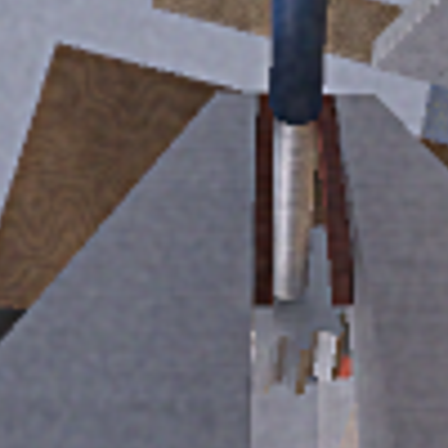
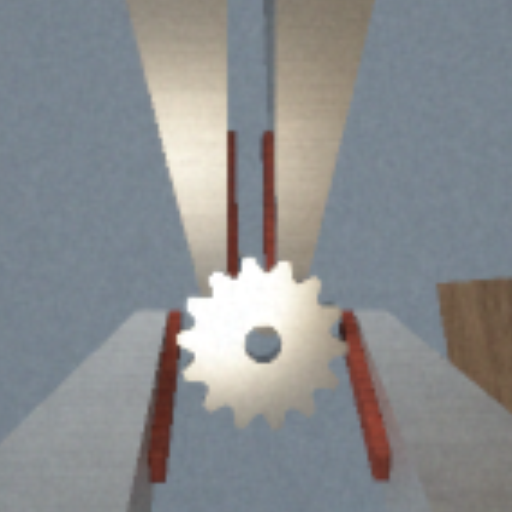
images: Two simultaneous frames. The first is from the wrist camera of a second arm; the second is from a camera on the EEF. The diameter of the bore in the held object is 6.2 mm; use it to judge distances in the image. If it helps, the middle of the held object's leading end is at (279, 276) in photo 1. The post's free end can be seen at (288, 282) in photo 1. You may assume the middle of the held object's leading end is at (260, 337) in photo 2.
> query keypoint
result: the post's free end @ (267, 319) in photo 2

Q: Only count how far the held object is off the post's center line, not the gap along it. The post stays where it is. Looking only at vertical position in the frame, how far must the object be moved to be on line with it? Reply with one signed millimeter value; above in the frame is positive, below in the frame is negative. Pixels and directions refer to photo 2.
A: +2.7 mm
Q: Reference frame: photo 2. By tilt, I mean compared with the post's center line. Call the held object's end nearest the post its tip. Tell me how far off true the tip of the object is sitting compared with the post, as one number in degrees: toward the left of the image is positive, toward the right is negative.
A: -3°
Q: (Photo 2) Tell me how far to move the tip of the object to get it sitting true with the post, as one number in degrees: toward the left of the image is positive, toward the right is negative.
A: 3°
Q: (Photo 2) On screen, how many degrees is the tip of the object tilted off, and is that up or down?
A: 4°, down
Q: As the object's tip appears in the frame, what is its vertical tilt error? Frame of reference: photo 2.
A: Tip tilted down
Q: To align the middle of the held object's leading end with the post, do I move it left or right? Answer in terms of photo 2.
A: Right
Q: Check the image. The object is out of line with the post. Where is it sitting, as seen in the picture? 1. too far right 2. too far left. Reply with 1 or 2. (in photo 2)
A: 2
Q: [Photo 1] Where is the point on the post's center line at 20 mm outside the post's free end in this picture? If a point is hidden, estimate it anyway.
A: (285, 363)
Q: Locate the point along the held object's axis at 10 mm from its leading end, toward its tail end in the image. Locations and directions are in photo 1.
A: (274, 321)
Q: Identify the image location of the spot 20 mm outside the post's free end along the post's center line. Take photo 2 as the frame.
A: (281, 340)
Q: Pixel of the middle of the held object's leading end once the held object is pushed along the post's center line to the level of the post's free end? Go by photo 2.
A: (259, 335)
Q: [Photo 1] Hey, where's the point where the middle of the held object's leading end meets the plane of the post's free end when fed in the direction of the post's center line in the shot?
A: (279, 267)
